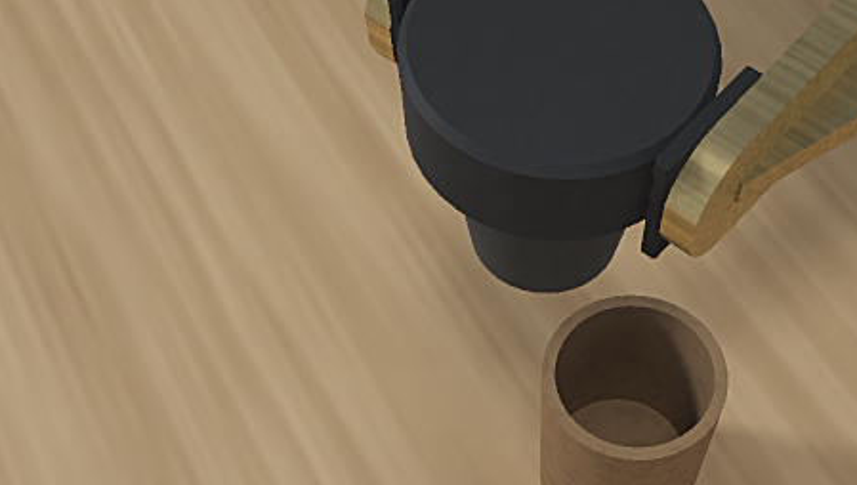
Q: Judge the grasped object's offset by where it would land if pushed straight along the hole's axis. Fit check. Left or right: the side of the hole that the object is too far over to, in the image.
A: Left

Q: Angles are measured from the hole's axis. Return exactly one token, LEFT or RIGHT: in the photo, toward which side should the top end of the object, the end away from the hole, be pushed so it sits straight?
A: LEFT

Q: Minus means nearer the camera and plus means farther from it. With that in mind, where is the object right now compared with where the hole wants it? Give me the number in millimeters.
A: +5 mm

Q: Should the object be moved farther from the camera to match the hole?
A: No

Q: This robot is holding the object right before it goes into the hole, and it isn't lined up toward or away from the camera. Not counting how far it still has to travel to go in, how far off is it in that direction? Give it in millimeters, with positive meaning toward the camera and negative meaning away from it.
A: -5 mm
